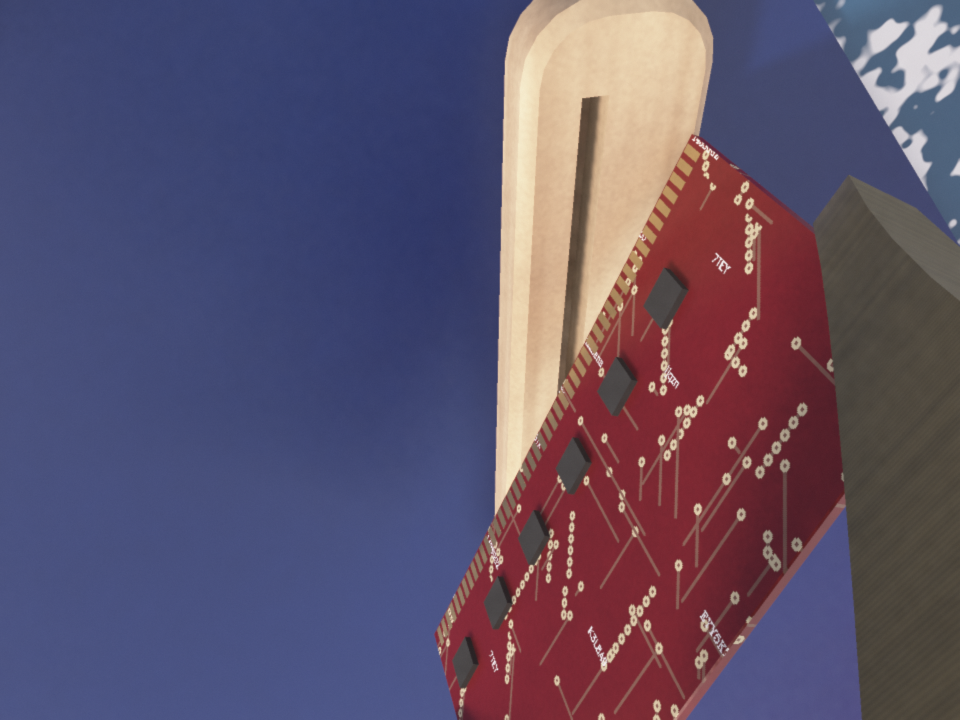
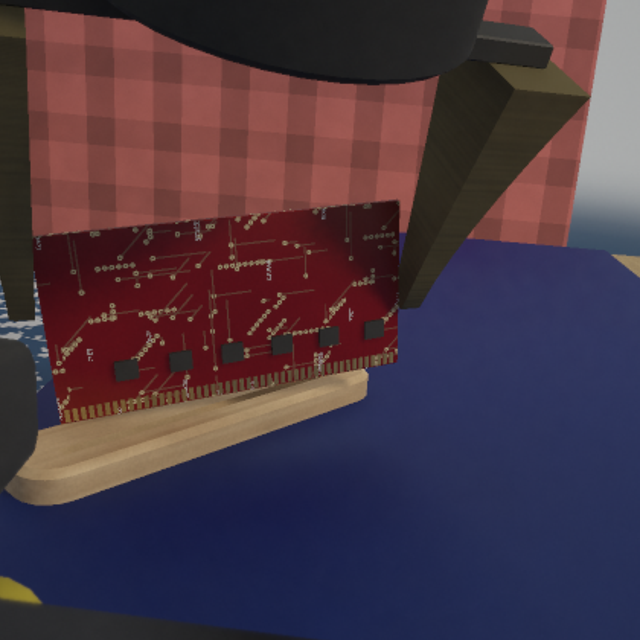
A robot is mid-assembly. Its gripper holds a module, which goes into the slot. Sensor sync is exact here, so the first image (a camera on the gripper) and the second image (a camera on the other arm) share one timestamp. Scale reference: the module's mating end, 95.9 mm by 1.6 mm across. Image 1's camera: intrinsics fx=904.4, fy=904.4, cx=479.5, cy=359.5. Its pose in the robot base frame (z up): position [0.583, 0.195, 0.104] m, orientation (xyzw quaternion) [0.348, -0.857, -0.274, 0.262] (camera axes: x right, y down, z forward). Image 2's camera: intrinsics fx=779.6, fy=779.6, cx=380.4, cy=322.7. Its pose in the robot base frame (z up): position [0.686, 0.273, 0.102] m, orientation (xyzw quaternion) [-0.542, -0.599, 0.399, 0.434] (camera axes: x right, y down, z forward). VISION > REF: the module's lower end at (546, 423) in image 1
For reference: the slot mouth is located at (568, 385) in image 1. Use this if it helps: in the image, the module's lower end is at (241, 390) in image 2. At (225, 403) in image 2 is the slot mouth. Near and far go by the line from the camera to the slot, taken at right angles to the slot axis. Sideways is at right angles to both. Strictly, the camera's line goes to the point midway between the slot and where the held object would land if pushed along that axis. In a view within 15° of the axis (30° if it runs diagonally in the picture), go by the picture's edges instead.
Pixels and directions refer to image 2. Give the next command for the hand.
Tilt the module's back end 5 deg right and 4 deg farther from the camera, pivoting on its leading end. Twist it 24 deg counterclockwise, as seen from its back end. Move the module 4.4 mm left and 3.1 mm farther from the camera. Then slide it straight in.
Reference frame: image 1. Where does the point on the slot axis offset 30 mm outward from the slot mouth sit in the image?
(641, 536)
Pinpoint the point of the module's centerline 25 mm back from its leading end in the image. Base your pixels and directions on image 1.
(606, 539)
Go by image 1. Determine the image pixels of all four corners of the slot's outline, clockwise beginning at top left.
(581, 103), (608, 100), (559, 562), (542, 566)
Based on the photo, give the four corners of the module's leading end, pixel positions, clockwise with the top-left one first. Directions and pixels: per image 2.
(70, 420), (387, 362), (389, 364), (71, 422)
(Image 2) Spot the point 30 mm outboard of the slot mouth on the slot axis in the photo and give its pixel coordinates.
(228, 303)
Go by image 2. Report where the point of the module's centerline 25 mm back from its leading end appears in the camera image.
(236, 308)
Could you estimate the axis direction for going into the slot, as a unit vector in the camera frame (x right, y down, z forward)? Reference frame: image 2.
[-0.09, 0.95, 0.30]
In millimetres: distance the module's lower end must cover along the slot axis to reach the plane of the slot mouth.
5.5 mm
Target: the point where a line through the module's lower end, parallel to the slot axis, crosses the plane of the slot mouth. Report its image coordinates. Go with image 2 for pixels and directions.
(241, 407)
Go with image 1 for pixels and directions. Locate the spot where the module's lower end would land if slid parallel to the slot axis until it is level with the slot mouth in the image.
(536, 398)
